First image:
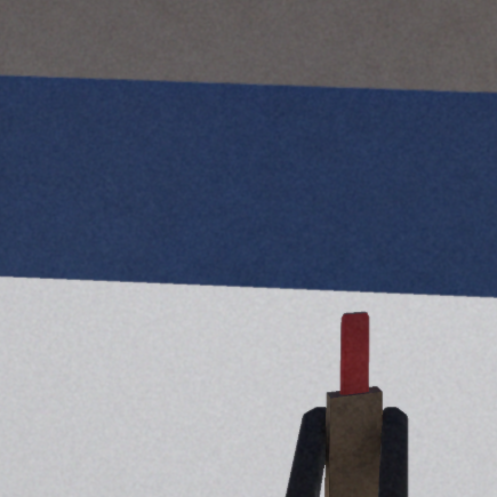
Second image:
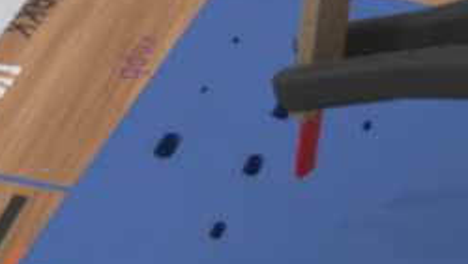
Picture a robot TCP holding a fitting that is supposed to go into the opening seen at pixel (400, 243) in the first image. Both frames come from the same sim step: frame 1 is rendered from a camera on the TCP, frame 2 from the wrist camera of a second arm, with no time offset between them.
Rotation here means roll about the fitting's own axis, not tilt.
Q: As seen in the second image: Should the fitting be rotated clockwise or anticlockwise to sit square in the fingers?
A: anticlockwise
